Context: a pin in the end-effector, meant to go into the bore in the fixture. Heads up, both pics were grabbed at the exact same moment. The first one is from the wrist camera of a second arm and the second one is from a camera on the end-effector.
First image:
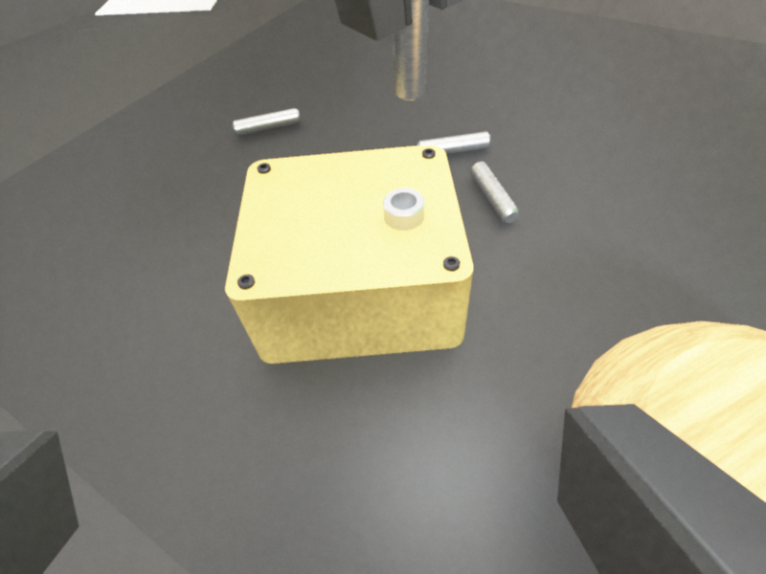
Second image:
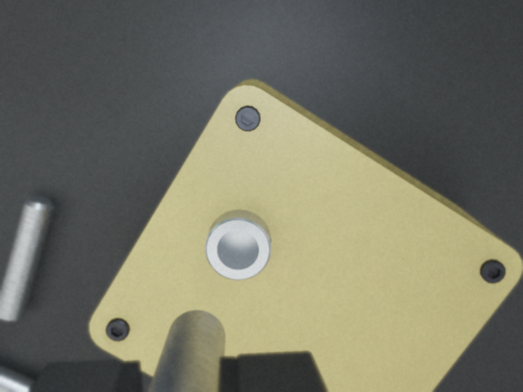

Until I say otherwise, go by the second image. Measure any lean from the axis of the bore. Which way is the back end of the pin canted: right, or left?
It's canted right.
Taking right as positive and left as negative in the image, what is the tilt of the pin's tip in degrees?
-2°
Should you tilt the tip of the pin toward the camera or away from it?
toward
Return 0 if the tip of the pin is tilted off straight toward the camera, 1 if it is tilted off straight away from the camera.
1
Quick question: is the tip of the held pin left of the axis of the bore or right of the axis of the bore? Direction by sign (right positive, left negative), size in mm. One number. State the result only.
-3.3
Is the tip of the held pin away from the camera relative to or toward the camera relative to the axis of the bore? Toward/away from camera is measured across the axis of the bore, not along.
away
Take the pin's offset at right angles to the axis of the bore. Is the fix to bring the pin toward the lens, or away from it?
Toward the lens, 1.9 mm.
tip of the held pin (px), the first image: [409, 93]
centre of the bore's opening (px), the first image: [403, 200]
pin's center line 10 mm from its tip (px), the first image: [409, 52]
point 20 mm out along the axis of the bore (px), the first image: [401, 138]
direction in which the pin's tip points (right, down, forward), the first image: [0.04, 0.52, 0.85]
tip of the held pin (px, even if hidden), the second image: [197, 334]
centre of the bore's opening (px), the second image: [237, 250]
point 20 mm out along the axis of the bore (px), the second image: [230, 295]
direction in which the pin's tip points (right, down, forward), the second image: [-0.04, -0.11, 0.99]
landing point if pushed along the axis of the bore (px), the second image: [217, 256]
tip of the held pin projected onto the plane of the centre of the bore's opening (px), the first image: [411, 193]
